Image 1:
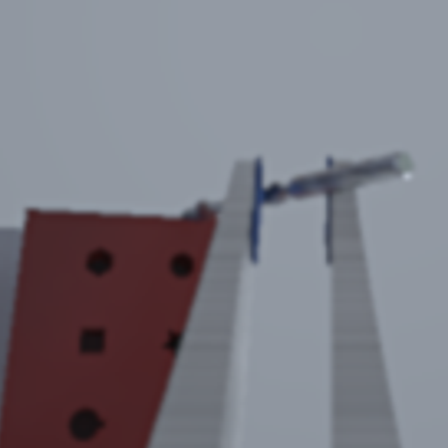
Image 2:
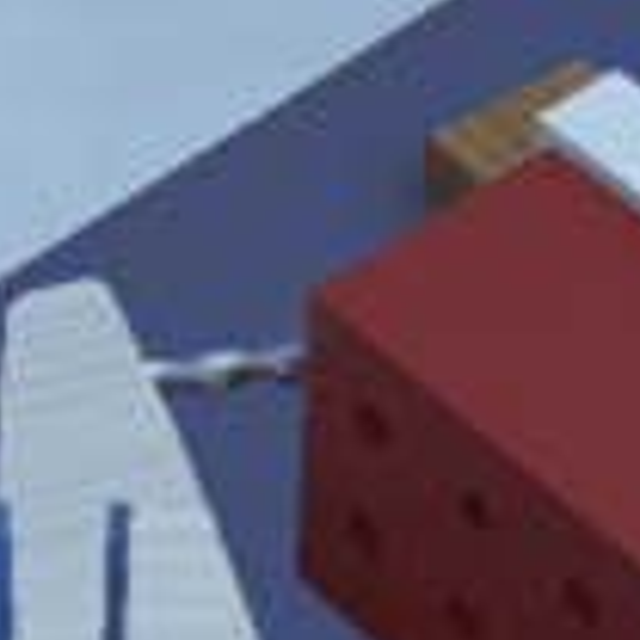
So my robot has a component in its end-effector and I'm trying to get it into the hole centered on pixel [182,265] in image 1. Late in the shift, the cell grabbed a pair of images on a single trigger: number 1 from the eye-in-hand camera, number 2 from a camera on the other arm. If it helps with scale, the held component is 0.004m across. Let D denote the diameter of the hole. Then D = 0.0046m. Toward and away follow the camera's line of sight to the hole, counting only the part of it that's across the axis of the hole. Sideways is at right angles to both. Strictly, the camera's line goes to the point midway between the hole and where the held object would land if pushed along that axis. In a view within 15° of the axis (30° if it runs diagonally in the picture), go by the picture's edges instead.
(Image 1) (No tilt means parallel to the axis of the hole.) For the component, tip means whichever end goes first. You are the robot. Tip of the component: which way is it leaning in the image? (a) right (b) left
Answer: b
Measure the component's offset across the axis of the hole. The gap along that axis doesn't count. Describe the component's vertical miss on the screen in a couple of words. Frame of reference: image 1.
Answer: Too far up
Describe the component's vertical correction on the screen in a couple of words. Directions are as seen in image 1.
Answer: Move it down
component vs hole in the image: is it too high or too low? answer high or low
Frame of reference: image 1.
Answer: high
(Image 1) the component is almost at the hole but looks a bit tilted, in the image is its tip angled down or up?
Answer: its tip is angled up.
